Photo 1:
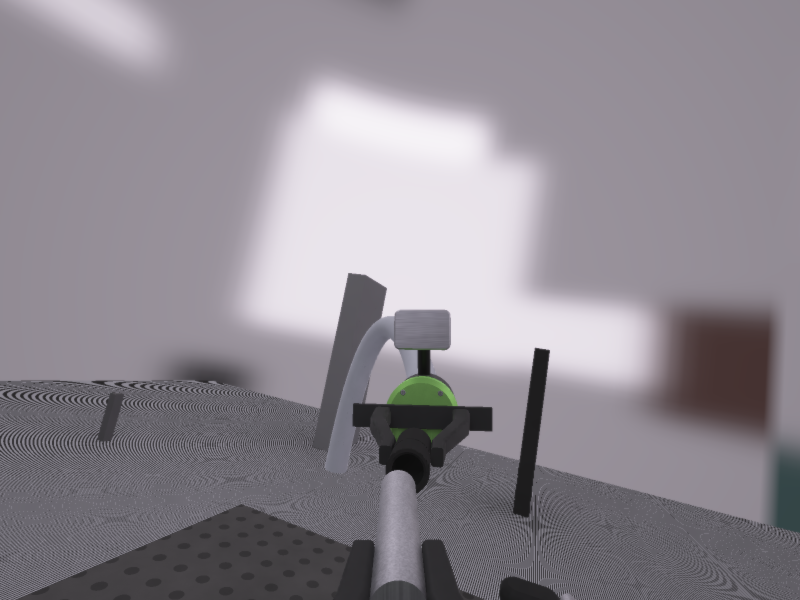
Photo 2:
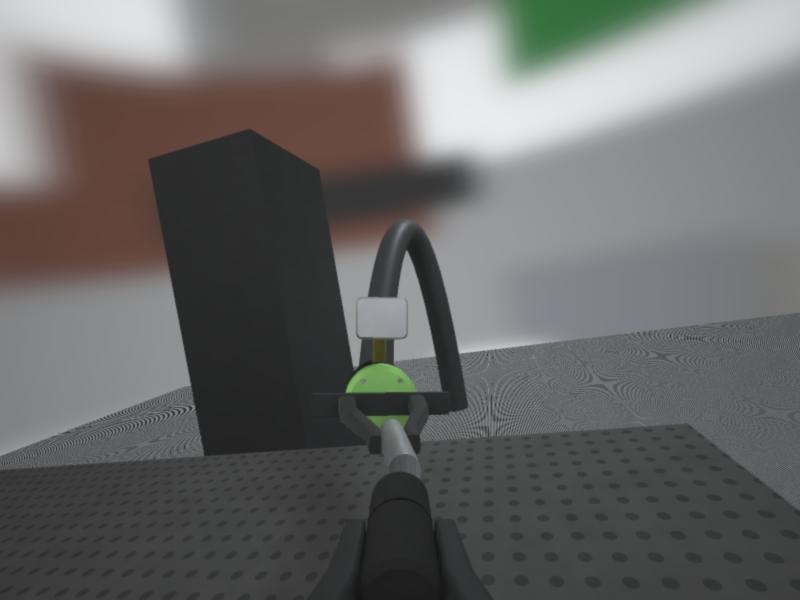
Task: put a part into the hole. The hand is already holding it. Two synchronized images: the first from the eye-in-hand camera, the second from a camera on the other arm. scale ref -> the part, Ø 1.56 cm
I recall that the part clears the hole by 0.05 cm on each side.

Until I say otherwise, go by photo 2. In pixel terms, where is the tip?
(404, 471)
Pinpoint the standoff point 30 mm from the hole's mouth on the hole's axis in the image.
(399, 467)
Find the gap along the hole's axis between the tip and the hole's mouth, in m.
0.0246 m
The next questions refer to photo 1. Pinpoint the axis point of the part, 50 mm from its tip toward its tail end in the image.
(398, 557)
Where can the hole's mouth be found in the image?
(407, 471)
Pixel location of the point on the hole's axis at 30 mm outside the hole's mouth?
(401, 493)
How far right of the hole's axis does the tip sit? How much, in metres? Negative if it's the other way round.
-0.0022
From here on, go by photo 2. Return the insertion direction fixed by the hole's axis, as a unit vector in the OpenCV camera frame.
[0.00, 0.00, -1.00]
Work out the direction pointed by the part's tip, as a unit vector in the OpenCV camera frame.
[0.11, -0.08, -0.99]
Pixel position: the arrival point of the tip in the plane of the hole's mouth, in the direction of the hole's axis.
(405, 498)
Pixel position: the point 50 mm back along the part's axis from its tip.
(394, 441)
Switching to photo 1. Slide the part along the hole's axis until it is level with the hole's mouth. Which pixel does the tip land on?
(403, 470)
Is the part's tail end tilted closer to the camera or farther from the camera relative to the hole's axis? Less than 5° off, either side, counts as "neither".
neither
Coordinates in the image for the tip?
(398, 487)
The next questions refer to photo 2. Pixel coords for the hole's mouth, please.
(399, 499)
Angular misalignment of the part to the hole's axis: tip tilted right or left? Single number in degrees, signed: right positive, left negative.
6
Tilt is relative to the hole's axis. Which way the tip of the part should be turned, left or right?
It should be turned to the left.
